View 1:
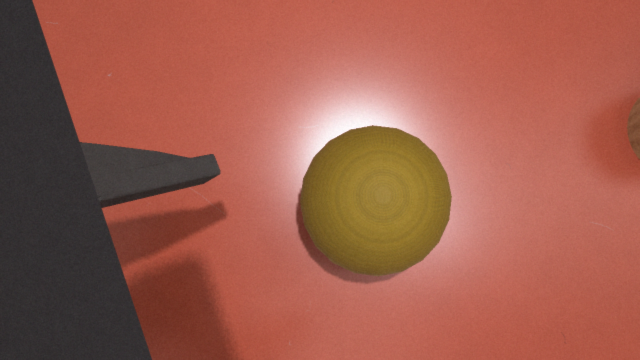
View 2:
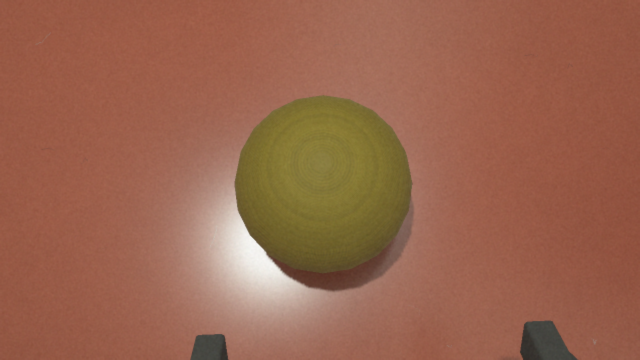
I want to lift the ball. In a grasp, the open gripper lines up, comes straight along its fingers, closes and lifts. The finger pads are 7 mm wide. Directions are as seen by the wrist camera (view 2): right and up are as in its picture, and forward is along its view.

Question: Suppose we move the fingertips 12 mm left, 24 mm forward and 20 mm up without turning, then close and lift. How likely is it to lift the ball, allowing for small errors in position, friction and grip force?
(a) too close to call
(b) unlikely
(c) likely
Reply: b
